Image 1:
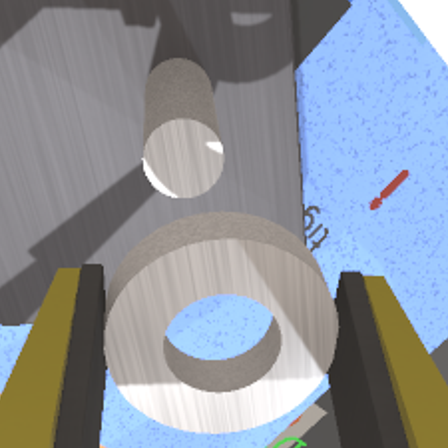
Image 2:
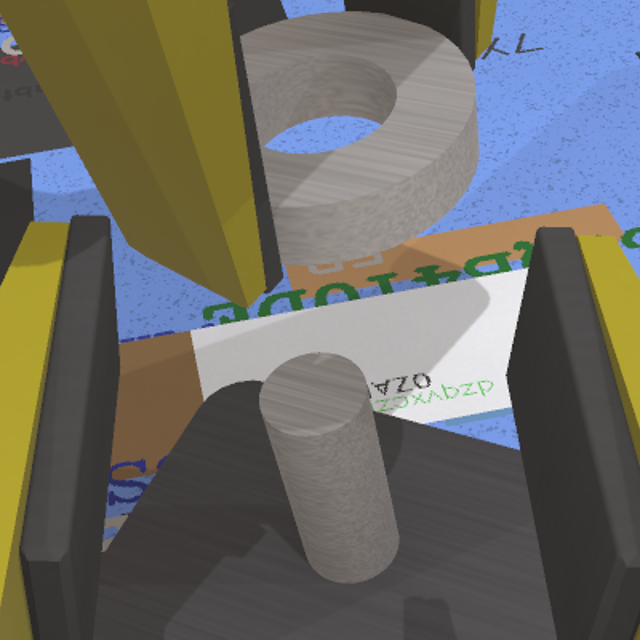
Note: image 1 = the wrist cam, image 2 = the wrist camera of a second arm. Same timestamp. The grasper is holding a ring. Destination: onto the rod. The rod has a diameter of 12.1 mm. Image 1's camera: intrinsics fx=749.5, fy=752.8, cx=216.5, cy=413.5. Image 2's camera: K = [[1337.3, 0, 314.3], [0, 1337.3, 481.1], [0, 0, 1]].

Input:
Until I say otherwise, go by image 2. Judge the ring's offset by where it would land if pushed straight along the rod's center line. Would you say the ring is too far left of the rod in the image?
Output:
No
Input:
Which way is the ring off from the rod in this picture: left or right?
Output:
right
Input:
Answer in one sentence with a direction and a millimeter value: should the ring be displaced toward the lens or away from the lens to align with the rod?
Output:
It should be displaced 2.2 mm away from the lens.
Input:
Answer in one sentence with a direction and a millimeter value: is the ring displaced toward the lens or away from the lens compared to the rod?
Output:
It is displaced 2.2 mm toward the lens.
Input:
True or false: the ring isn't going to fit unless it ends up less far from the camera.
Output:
False
